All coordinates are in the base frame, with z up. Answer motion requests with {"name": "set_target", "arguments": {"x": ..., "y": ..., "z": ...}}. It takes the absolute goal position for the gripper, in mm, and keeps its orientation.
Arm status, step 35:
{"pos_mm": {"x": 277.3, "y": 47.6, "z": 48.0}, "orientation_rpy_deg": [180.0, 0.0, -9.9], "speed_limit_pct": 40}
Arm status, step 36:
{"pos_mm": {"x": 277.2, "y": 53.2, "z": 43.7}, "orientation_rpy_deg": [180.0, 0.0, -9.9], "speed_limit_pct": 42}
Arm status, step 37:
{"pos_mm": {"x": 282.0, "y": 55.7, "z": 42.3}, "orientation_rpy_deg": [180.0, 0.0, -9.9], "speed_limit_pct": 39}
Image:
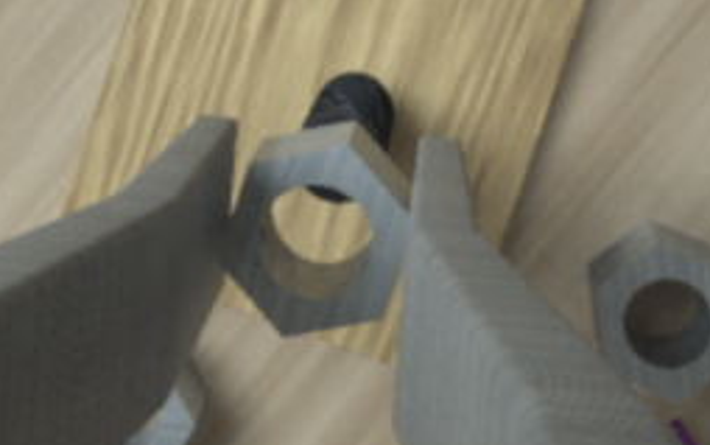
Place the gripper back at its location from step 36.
{"name": "set_target", "arguments": {"x": 277.2, "y": 53.2, "z": 43.7}}
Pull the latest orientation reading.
[180.0, 0.0, -9.9]
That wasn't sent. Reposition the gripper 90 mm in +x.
{"name": "set_target", "arguments": {"x": 372.0, "y": 55.7, "z": 42.3}}
